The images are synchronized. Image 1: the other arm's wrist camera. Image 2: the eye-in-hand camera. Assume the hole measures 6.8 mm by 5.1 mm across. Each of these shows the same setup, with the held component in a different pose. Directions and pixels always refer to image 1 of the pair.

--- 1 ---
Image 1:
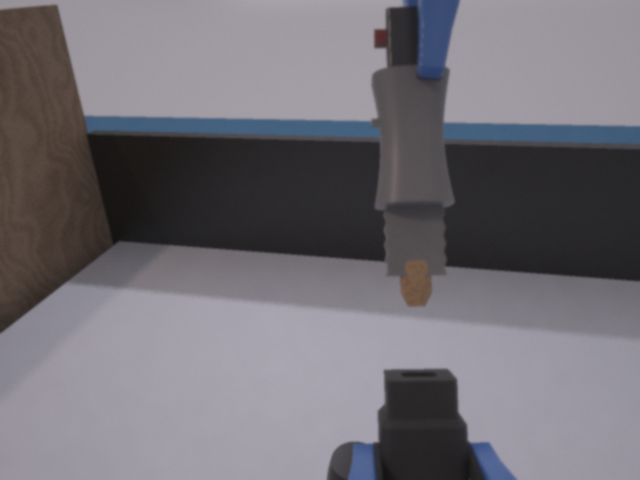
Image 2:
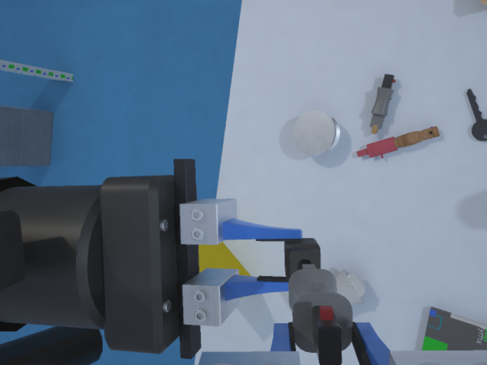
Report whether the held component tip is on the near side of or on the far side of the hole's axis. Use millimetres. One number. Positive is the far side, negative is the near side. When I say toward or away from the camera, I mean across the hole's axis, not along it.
0.0
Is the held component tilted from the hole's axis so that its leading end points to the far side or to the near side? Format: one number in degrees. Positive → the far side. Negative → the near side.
0
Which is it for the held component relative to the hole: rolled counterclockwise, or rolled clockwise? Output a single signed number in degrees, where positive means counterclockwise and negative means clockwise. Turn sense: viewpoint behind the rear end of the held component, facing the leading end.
0
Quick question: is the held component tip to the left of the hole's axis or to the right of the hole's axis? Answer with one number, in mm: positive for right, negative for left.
0.0

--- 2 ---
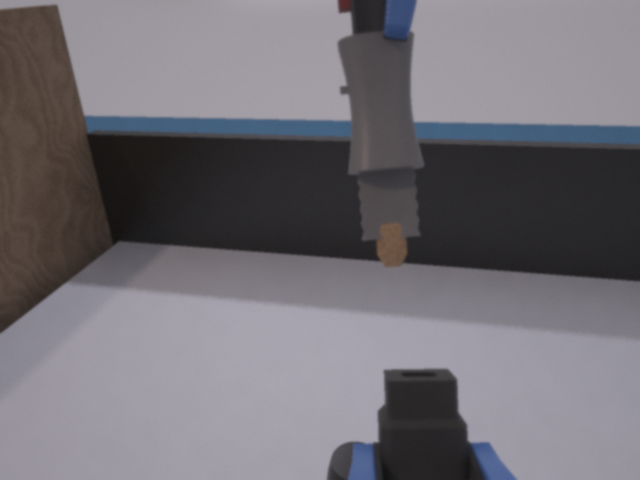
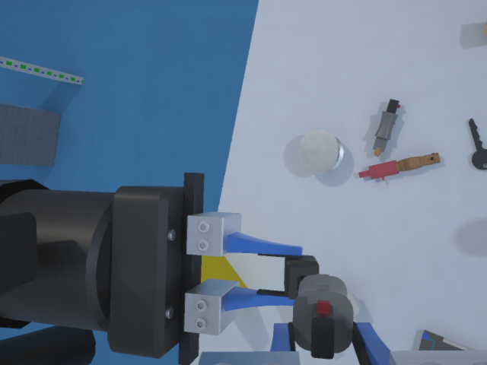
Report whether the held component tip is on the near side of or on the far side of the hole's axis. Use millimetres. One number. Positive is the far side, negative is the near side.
4.8
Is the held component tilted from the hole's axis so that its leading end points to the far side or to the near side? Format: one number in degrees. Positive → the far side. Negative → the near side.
7
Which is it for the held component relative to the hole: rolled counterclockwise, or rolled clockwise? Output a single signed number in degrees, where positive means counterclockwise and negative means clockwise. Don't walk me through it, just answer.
0
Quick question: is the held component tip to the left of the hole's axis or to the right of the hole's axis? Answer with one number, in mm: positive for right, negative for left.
-4.4

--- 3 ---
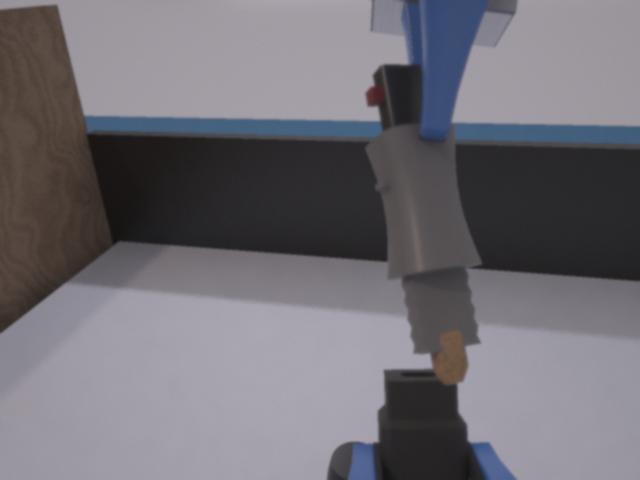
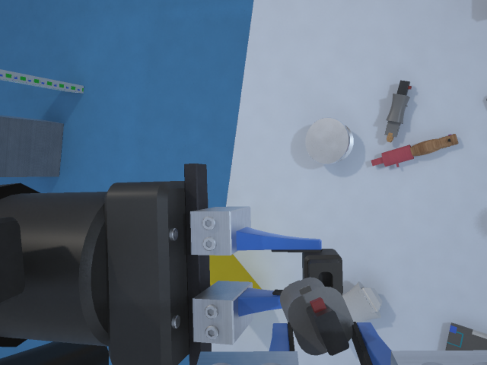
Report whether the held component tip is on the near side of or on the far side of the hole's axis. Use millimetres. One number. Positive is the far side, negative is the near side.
-9.1
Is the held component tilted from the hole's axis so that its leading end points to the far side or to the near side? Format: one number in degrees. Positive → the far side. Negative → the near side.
-4
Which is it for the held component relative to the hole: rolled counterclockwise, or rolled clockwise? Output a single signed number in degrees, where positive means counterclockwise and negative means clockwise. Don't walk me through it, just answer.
21
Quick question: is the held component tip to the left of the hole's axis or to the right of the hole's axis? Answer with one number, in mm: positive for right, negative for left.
6.3

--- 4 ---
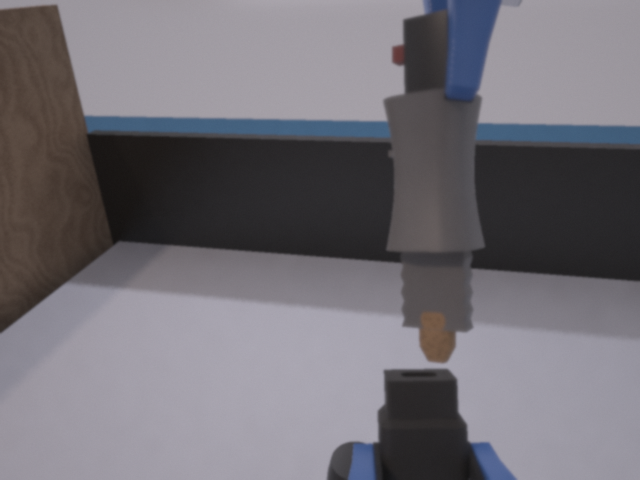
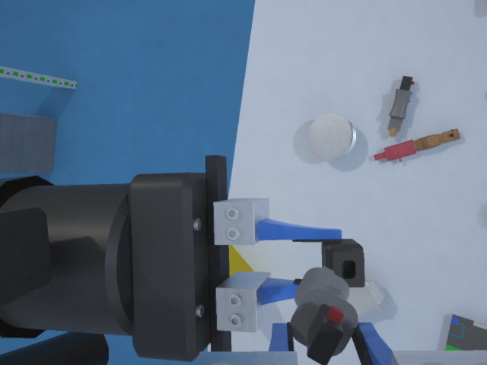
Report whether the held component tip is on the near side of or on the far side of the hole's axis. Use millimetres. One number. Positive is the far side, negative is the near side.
-10.5
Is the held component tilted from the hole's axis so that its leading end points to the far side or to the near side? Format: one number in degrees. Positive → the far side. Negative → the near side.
6
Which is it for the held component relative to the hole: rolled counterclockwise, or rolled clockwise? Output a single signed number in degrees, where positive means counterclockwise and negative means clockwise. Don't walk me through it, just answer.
-29
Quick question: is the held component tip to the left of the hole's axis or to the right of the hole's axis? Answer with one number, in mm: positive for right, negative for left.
3.6

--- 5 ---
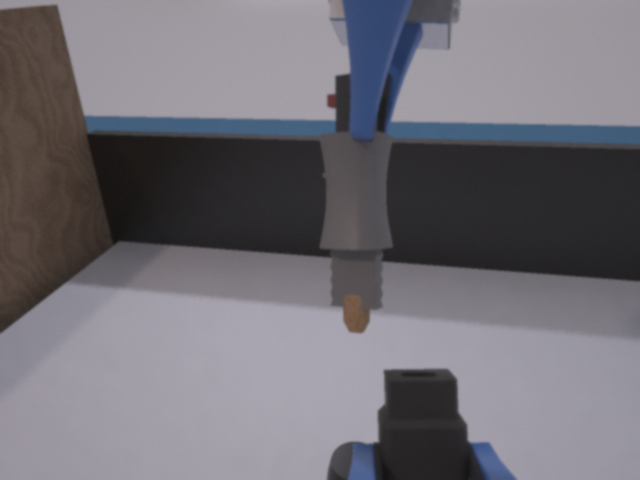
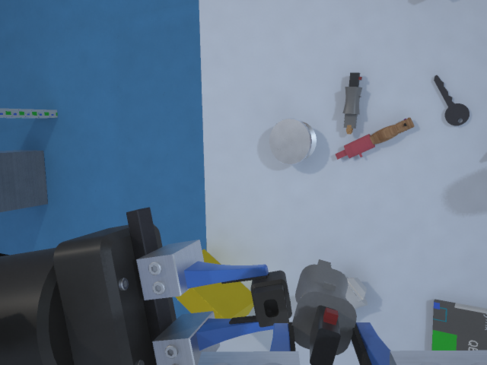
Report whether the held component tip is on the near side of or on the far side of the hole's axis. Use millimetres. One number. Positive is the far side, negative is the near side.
19.5
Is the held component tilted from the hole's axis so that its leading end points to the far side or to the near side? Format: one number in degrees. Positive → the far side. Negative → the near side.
6
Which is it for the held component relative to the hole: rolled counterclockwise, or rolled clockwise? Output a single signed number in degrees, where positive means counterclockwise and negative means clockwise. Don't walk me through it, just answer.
-25
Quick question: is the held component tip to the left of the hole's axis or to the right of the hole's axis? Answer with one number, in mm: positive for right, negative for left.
-12.9
